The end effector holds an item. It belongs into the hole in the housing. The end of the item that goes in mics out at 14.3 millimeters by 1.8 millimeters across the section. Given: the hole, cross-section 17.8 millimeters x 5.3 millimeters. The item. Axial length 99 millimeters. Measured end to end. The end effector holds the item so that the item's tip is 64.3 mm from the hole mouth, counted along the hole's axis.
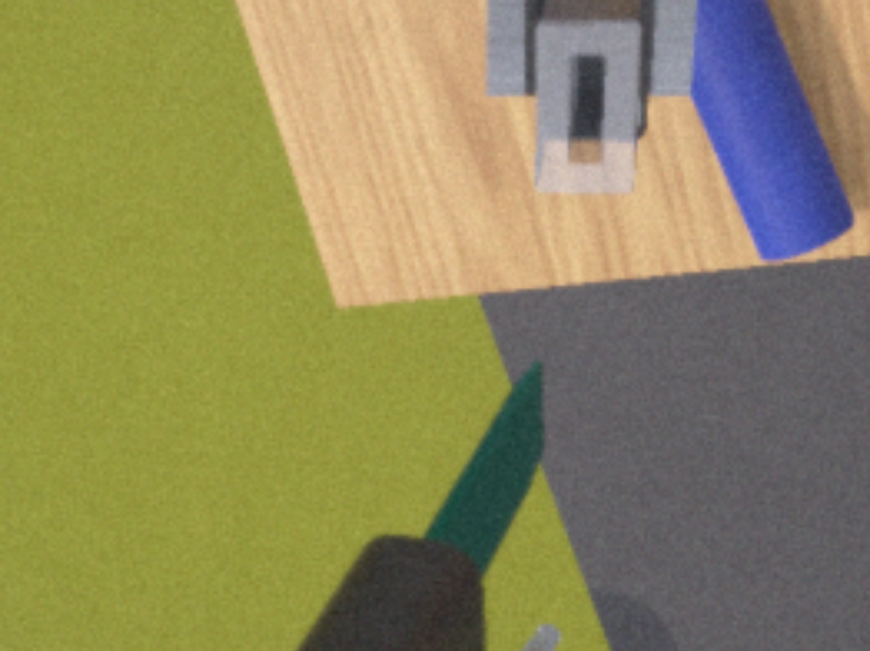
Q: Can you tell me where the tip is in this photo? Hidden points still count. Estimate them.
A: (539, 405)
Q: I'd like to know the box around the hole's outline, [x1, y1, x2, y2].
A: [567, 54, 605, 164]
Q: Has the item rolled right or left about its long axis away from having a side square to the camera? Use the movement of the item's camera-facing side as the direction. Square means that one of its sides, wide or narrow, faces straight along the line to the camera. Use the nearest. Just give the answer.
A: left
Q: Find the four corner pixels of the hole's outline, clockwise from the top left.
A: (570, 54), (605, 54), (601, 164), (567, 164)
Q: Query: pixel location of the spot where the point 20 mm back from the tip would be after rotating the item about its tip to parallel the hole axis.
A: (526, 493)
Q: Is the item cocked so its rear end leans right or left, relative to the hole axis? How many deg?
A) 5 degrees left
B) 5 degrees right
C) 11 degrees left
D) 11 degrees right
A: C
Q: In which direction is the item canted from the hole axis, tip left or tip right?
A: right
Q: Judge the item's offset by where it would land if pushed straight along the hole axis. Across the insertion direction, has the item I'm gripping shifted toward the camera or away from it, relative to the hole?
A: It has shifted away from the camera.
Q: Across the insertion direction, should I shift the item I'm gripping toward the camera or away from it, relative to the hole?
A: I should shift it toward the camera.
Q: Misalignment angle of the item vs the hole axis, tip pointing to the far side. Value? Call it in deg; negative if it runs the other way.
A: -1
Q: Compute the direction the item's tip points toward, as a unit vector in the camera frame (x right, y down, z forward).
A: [0.41, -0.48, 0.77]
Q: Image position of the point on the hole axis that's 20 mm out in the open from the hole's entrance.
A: (579, 157)
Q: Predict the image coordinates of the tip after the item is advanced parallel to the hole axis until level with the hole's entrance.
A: (571, 206)
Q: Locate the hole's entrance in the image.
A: (586, 110)
